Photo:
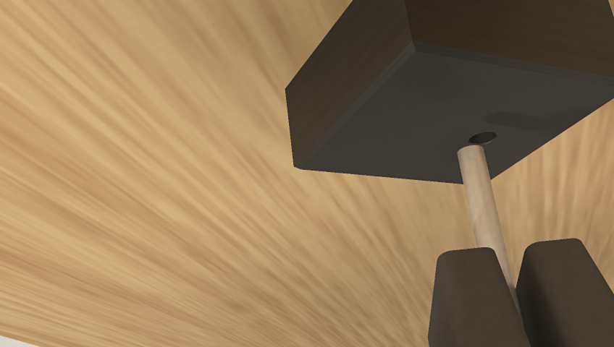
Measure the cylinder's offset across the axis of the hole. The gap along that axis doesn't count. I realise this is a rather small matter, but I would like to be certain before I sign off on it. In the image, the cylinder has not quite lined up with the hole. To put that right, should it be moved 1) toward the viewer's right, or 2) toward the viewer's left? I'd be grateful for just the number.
1
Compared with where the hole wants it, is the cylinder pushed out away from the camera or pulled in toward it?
Pulled in
